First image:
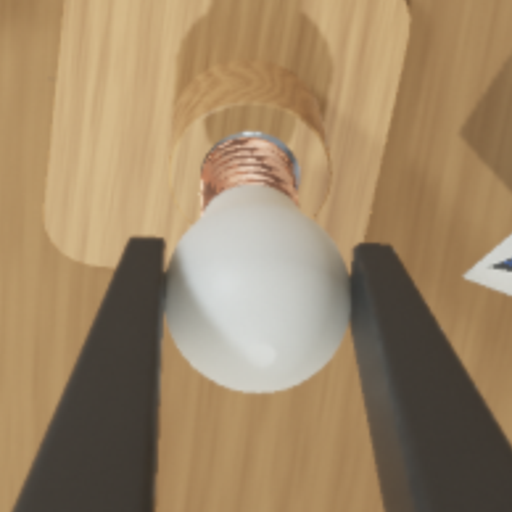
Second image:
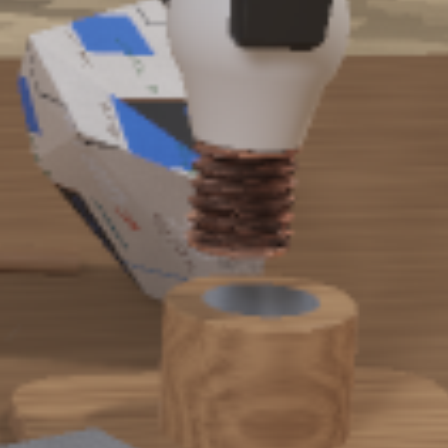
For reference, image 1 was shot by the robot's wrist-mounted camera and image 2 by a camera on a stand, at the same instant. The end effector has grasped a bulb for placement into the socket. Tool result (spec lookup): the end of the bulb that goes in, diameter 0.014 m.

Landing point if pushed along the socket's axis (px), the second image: (234, 303)
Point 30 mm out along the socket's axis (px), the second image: (274, 72)
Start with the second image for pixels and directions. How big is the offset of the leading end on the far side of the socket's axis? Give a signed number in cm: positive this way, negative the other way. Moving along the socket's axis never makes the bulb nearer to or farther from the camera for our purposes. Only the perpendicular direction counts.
-0.22
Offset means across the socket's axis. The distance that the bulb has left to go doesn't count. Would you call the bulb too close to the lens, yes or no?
Yes
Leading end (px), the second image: (237, 246)
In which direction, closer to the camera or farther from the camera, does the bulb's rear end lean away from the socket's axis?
Farther
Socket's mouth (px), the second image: (261, 299)
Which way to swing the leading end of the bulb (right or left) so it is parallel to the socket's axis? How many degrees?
Right, 2 degrees
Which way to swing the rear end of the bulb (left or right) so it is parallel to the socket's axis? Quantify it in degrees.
Left, 2 degrees
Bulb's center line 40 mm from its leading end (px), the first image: (261, 352)
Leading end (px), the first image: (247, 176)
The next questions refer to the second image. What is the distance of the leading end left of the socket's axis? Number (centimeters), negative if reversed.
0.35
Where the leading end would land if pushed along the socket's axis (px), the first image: (245, 153)
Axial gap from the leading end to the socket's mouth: 0.75 cm
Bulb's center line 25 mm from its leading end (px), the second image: (255, 54)
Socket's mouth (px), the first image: (249, 176)
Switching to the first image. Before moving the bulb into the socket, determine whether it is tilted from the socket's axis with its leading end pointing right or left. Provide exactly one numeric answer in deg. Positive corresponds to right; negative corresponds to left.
0
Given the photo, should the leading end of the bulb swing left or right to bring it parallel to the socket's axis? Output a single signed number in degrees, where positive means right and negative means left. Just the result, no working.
0
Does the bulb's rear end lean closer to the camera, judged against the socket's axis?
No
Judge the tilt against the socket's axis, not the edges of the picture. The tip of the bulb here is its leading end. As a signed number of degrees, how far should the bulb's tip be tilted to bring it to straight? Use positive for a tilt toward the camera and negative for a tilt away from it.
-3°
